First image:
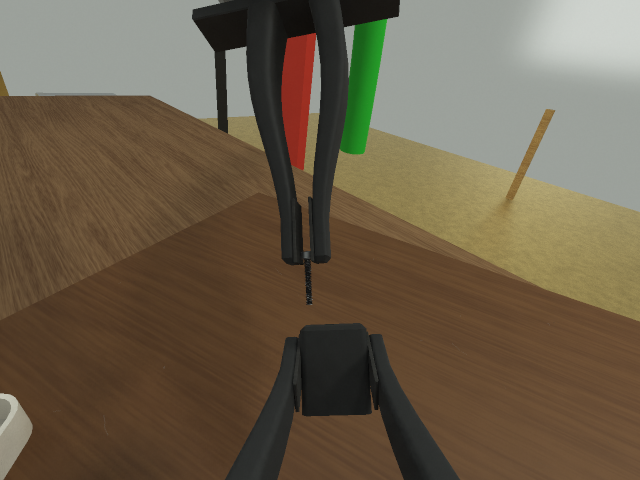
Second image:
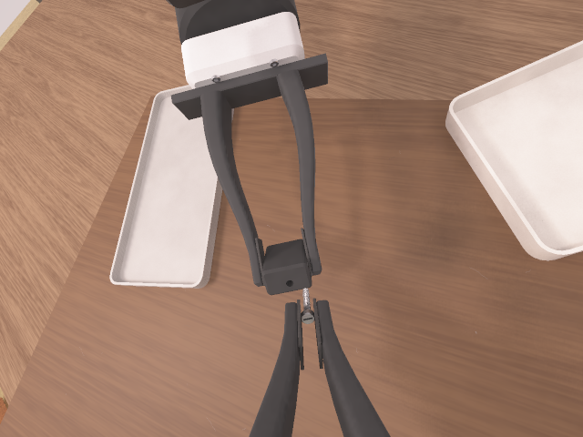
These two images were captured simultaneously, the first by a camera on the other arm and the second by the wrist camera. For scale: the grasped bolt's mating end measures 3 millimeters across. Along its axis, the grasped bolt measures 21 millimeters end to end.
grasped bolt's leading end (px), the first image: [309, 304]
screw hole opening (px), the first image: [330, 324]
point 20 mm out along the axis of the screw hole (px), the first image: [328, 272]
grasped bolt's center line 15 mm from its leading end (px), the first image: [307, 266]
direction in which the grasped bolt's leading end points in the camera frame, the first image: [0.05, 0.98, -0.17]
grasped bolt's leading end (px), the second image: [305, 290]
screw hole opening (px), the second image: [289, 283]
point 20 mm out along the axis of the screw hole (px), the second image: [289, 309]
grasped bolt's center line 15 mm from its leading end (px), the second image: [307, 310]
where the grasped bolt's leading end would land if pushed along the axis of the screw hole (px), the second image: [305, 281]
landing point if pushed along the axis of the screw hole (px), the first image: [309, 325]

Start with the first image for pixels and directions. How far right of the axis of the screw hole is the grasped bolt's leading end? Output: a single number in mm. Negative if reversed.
-8

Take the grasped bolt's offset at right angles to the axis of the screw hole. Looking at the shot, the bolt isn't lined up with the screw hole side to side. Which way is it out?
Left
